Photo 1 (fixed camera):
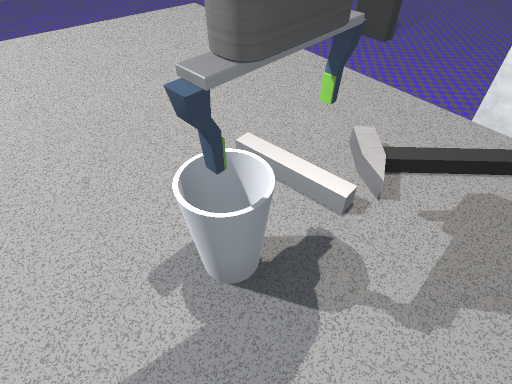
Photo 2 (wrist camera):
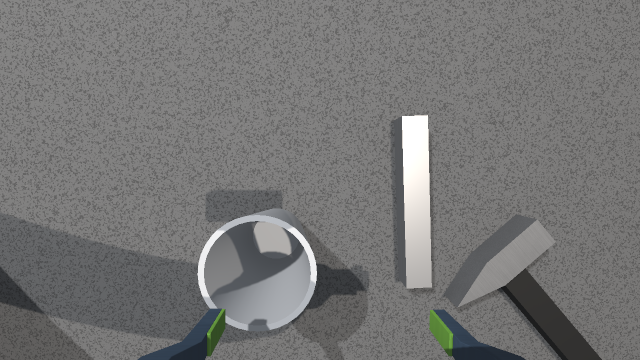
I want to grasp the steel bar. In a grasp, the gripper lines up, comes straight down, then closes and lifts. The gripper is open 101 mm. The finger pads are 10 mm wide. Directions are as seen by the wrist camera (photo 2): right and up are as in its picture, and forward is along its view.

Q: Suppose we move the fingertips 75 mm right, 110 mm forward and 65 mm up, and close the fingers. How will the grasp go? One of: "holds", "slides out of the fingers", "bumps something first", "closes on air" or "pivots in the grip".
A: holds
